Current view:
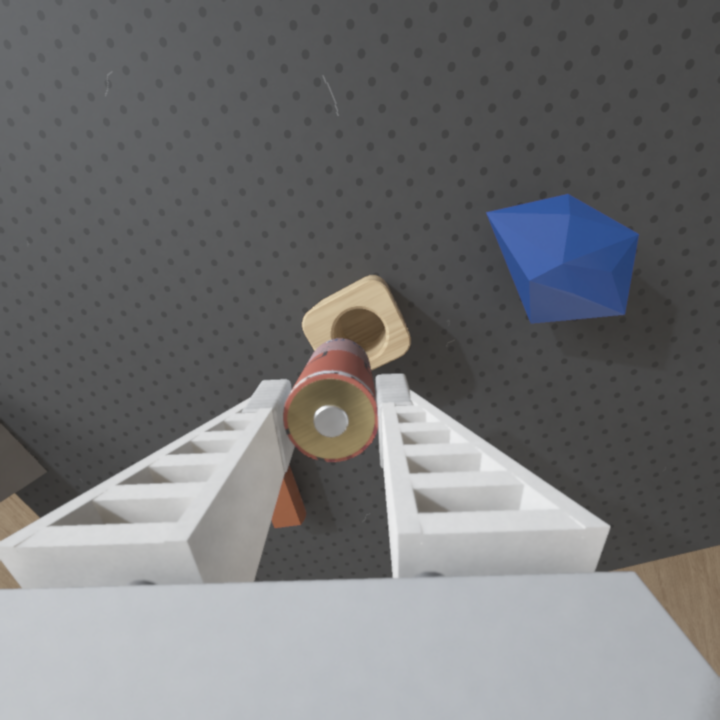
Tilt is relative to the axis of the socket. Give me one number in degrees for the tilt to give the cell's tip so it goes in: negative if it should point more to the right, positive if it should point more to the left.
-3°
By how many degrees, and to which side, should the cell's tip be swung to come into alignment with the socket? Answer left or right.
3 degrees, right
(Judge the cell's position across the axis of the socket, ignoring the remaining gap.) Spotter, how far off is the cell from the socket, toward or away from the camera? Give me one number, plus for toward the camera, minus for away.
-6.6 mm
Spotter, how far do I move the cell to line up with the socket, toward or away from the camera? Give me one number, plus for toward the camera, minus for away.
+6.6 mm
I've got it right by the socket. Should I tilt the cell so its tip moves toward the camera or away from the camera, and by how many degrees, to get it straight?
Tip toward the camera, 6°
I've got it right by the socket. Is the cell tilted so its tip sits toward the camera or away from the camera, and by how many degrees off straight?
Tip away from the camera, 6°
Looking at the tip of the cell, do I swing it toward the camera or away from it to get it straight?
Toward
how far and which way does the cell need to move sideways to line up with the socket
4.5 mm right
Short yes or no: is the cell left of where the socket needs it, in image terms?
Yes
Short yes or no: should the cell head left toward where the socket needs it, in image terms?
No
